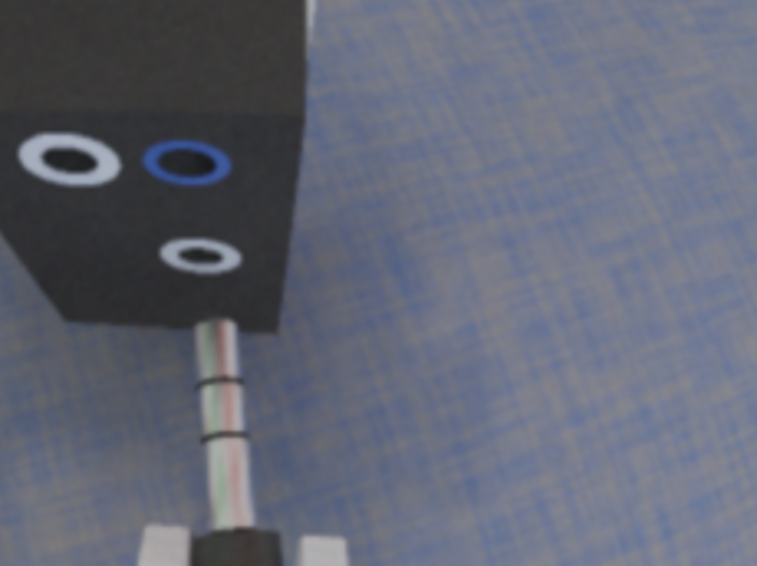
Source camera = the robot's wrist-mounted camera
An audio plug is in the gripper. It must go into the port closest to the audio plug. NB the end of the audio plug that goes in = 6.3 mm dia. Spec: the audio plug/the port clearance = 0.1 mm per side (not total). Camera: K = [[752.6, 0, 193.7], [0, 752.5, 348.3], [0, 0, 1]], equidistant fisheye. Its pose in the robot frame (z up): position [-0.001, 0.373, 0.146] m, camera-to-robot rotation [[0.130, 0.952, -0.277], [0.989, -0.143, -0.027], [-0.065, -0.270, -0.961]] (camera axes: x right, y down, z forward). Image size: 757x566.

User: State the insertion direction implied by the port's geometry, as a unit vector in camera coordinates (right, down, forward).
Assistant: [0.08, -0.96, 0.26]
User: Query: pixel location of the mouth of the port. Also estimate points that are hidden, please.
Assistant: (200, 256)
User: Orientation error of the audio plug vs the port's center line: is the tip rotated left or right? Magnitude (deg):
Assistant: left, 9°
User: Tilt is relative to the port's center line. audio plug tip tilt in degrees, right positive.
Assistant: -9
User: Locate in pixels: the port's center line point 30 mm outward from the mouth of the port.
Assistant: (182, 473)
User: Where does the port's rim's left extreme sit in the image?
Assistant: (177, 254)
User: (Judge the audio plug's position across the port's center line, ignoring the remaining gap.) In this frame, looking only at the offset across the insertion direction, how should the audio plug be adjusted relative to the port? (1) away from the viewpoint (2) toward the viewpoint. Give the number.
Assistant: 2
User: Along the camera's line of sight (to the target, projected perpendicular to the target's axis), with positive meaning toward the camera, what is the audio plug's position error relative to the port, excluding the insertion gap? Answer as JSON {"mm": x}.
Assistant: {"mm": -3.7}
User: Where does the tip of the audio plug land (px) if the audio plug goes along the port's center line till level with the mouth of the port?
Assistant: (218, 267)
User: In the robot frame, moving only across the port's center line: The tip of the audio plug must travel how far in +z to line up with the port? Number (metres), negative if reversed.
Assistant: 0.0039
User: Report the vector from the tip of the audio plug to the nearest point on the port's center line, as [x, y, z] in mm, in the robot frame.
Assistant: [-0.5, -2.3, 3.9]
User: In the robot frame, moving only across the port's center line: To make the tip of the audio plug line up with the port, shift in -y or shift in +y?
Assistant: -y
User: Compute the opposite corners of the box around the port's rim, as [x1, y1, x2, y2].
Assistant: [177, 246, 224, 265]
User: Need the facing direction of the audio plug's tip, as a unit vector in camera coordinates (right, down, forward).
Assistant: [-0.08, -0.92, 0.39]
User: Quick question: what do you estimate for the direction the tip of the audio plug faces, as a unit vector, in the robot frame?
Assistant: [-0.99, 0.05, -0.12]
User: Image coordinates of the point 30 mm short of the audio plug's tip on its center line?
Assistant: (233, 538)
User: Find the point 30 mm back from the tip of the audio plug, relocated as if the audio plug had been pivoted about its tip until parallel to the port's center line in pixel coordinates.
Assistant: (196, 540)
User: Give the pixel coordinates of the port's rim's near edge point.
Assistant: (201, 247)
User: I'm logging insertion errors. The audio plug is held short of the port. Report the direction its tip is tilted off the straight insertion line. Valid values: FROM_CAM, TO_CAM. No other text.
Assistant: FROM_CAM
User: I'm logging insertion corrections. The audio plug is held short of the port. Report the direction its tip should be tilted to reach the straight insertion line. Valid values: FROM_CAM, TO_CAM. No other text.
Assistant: TO_CAM
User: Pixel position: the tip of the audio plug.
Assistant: (214, 324)
